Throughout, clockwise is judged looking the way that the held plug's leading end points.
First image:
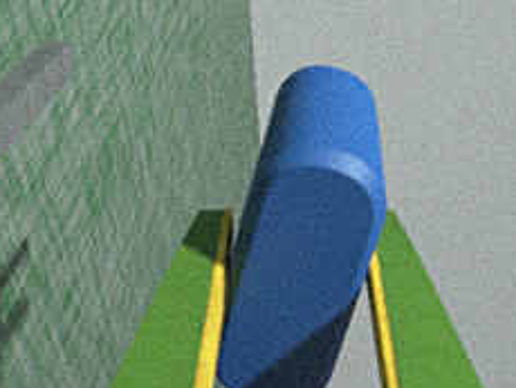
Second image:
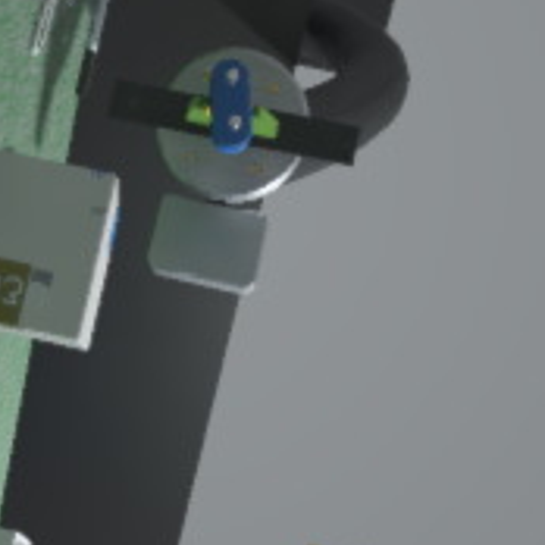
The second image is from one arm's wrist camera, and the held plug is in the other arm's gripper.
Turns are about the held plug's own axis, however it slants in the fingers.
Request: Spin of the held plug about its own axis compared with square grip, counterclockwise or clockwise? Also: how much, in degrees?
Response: 15° clockwise
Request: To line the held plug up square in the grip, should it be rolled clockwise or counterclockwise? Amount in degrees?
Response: 15° counterclockwise
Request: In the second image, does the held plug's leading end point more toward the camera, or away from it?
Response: toward
